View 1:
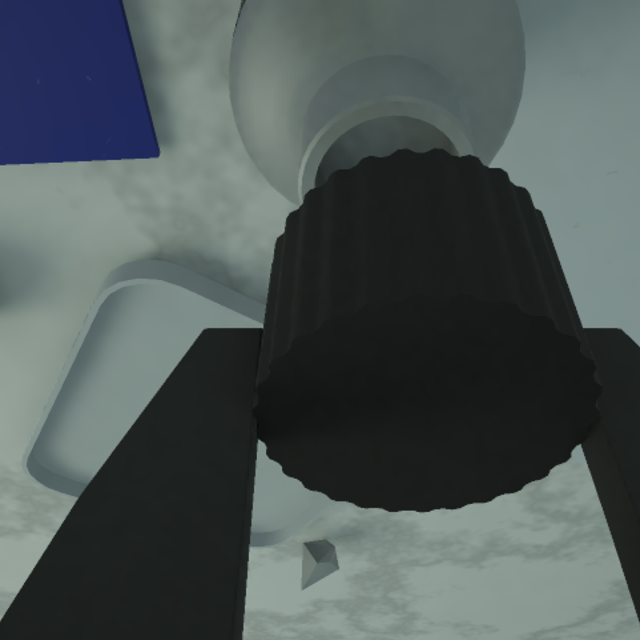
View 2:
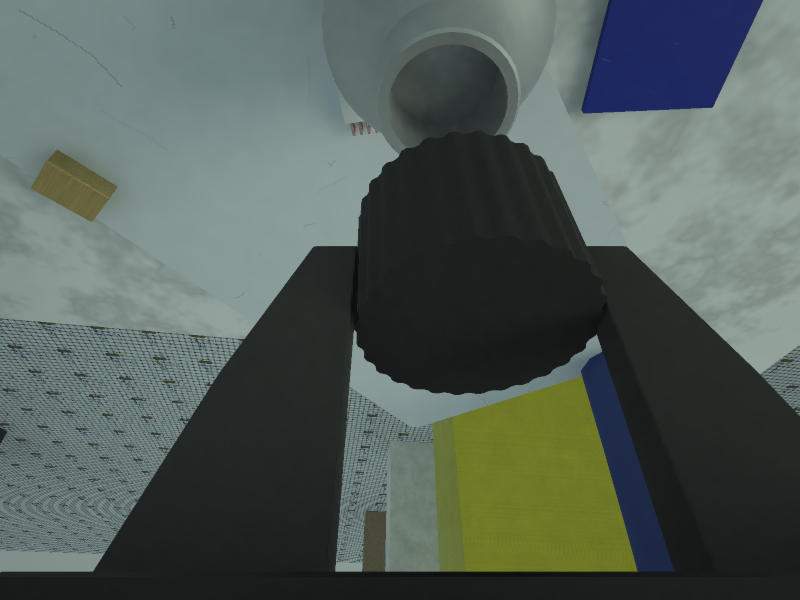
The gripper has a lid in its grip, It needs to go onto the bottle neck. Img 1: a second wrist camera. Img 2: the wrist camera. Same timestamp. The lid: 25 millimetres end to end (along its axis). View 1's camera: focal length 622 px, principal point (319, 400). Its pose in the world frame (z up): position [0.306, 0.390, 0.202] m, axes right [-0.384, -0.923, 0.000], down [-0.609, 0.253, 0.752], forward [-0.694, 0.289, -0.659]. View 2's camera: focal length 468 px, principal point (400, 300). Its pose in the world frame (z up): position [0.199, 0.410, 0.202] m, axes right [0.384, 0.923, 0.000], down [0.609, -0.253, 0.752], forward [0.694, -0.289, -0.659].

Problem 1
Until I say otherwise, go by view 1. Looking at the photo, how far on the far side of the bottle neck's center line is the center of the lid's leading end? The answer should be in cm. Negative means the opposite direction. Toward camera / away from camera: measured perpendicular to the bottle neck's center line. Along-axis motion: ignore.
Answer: -0.6

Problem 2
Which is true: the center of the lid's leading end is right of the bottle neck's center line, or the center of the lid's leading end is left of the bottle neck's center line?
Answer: right

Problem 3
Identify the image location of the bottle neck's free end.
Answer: (388, 190)

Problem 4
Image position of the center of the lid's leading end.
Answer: (407, 278)

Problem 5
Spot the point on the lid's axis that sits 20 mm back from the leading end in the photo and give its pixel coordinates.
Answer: (418, 391)

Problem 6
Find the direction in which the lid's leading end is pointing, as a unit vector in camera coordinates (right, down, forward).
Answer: [0.03, -0.76, 0.65]

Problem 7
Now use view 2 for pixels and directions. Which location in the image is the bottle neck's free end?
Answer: (447, 107)

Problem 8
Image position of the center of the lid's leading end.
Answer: (458, 223)

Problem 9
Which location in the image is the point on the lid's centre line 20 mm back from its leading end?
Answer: (473, 305)

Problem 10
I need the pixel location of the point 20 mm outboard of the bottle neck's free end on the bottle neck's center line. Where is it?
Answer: (454, 158)

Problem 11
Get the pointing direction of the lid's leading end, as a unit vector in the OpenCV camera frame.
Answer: [-0.03, -0.74, 0.67]

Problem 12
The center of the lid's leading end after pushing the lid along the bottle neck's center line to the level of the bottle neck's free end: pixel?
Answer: (446, 132)

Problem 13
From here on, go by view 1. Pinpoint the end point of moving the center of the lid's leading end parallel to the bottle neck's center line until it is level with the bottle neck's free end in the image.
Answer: (389, 158)
